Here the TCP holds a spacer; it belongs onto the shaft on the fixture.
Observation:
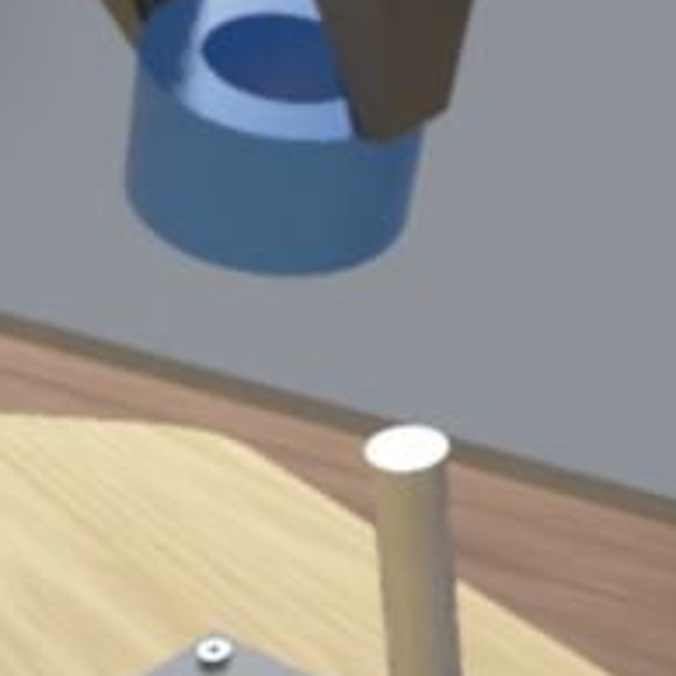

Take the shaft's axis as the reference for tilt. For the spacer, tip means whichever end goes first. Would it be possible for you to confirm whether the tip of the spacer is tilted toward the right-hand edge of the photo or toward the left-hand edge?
It is tilted toward the left-hand edge.

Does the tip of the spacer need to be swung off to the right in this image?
Yes.

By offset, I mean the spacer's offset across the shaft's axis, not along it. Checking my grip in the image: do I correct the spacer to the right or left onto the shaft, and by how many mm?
Right, 11 mm

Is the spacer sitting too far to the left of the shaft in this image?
Yes

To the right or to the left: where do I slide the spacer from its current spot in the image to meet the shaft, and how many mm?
To the right, 11 mm

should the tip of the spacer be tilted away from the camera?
no

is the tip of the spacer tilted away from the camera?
yes

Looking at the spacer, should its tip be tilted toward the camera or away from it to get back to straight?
toward
